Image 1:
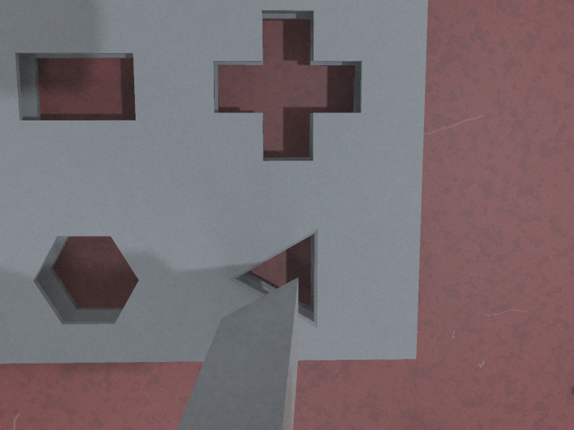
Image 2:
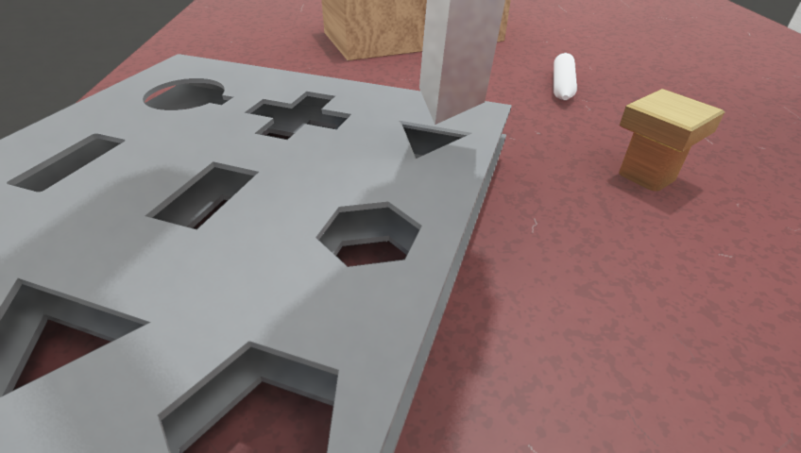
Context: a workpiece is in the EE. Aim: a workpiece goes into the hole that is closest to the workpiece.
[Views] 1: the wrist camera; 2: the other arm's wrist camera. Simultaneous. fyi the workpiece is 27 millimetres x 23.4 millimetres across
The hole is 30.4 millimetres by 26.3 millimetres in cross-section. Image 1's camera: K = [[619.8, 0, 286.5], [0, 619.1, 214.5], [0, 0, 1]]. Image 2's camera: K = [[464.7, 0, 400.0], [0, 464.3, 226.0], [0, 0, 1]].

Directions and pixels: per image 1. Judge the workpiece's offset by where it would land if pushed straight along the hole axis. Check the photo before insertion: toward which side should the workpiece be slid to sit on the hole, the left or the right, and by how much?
The right, 5.6 mm
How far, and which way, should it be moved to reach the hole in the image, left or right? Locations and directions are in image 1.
5.6 mm right
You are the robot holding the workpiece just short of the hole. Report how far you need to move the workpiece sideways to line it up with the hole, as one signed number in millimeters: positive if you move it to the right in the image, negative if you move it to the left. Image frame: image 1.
+5.6 mm
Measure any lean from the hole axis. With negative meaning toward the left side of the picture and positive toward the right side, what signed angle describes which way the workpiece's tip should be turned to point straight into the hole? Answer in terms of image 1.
-5°
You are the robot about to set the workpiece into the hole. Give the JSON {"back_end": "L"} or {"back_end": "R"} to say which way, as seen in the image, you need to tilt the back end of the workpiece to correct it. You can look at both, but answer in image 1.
{"back_end": "R"}
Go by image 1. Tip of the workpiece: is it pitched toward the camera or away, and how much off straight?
Toward, 4°
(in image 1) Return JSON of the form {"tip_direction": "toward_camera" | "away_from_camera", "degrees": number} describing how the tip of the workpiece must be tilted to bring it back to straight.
{"tip_direction": "away_from_camera", "degrees": 4}
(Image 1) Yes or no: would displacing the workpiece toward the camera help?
Yes
